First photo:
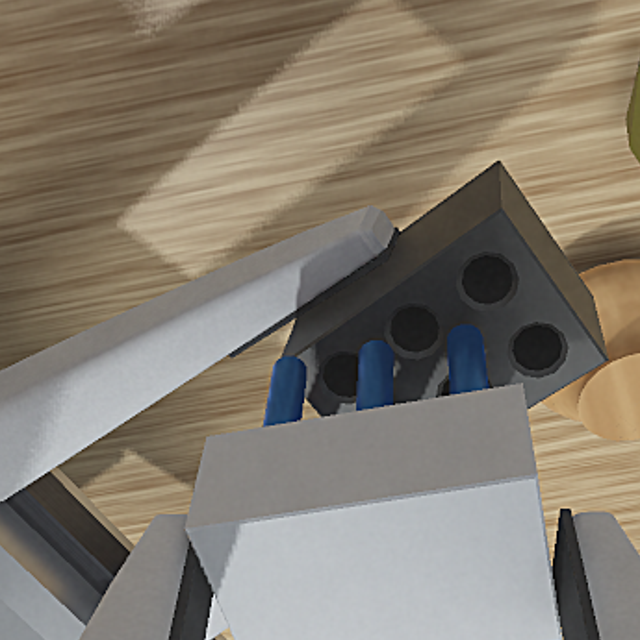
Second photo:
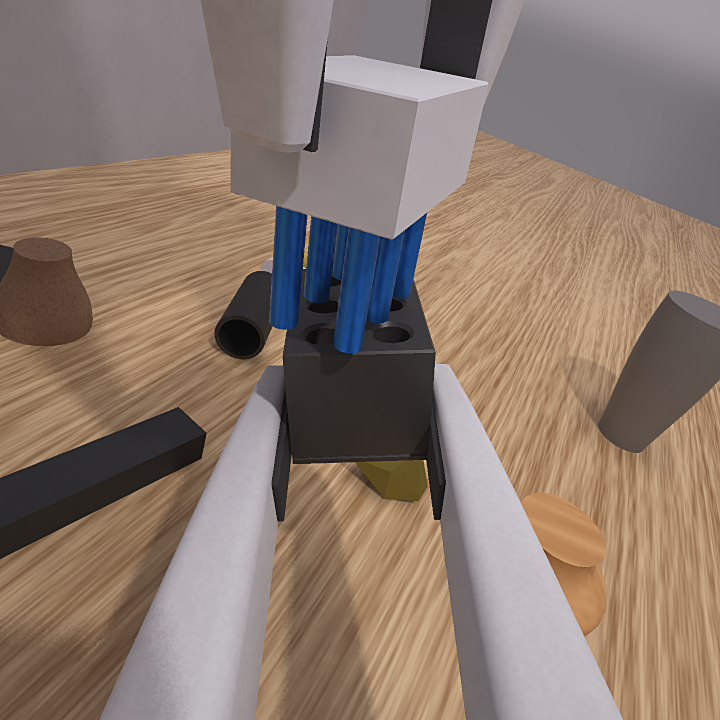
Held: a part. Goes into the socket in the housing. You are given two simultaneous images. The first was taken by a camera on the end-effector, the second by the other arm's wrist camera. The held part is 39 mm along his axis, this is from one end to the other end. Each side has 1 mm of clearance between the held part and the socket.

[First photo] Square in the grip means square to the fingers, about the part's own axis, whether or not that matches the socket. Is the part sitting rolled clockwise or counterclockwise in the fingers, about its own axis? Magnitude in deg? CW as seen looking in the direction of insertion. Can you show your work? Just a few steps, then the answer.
Across its leading end, its midline runs from [290, 408] to [483, 375]
Square in the fingers, that would run from [286, 391] to [484, 392]
So it's rolled about 12° counterclockwise
Answer: 12 deg counterclockwise

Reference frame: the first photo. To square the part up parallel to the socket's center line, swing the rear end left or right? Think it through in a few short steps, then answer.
Leading end at [385, 391]
30 mm back along its center line: [382, 536]
If it were straight, that would be at [364, 508]
The difference has a component of 21.3 px right
At about 8.71 px/mm, that's 21.3 / 8.71 = 2.4 mm
Its rear end leans asin(2.4 / 30) = 5° that way, so its leading end points left
Answer: Left

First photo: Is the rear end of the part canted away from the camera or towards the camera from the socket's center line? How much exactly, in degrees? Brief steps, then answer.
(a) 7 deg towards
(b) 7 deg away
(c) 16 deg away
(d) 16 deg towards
Leading end at [385, 391]
30 mm back along its center line: [382, 536]
If it were straight, that would be at [364, 508]
The difference has a component of 27.0 px away from the camera
At about 7.22 px/mm, that's 27.0 / 7.22 = 3.7 mm
Its rear end leans asin(3.7 / 30) = 7° that way, so its leading end points towards the camera
Answer: b

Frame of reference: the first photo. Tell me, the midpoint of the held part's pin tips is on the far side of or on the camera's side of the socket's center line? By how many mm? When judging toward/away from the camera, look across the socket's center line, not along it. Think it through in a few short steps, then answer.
The first photo: leading end at [385, 391], socket at [440, 364]
The second photo: leading end at [345, 306], socket at [355, 303]
Let g be the gap along the axis, d the offset away from the first photo's camera, and s the offset to the right in the first photo
s ≈ -7.0 mm
In the first photo it looks 4.3 mm out along the axis: 0.42 g + 0.91 d + 0.05 s = 4.3
In the second photo it looks -0.6 mm out along the axis: 0.9 g - 0.29 d + 0.32 s = -0.6
Solving: g = 3.0 mm, d = 3.7 mm
Answer: 3.7 mm to the far side

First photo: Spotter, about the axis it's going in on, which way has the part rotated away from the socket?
Clockwise

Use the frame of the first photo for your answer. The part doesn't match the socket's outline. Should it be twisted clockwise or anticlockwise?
anticlockwise
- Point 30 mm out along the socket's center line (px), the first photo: [430, 475]
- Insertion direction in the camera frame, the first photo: [0.09, -0.54, 0.84]
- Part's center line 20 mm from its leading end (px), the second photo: [360, 198]
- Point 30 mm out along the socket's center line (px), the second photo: [353, 143]
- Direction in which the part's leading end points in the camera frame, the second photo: [-0.14, 0.83, 0.54]
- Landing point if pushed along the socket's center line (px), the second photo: [345, 321]
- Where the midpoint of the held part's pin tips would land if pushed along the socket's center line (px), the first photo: [387, 382]

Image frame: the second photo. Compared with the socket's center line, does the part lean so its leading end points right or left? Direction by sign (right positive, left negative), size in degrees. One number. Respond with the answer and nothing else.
-8

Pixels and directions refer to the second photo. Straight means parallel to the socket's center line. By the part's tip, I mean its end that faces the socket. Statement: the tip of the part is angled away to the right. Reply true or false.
false

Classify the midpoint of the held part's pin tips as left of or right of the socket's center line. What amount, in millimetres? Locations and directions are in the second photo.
2.0 mm left
